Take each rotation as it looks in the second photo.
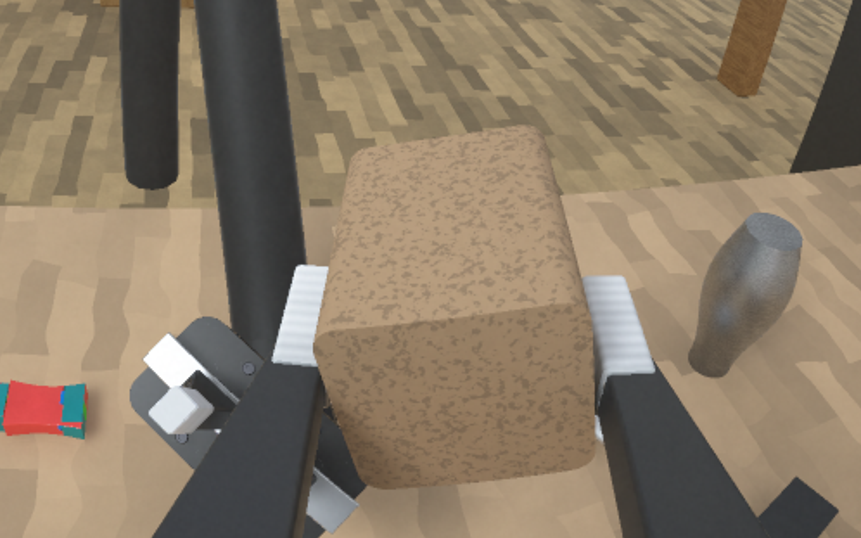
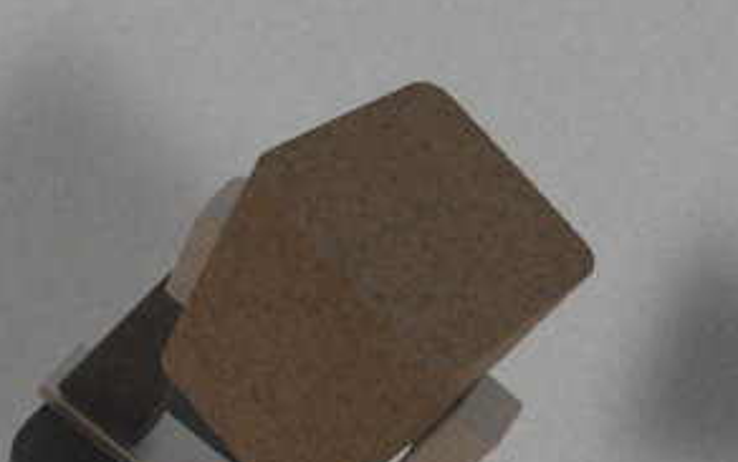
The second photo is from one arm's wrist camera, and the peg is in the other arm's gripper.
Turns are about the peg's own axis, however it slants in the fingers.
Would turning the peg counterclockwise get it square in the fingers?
yes
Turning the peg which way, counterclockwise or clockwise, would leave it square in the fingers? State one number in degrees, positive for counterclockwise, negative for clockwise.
12
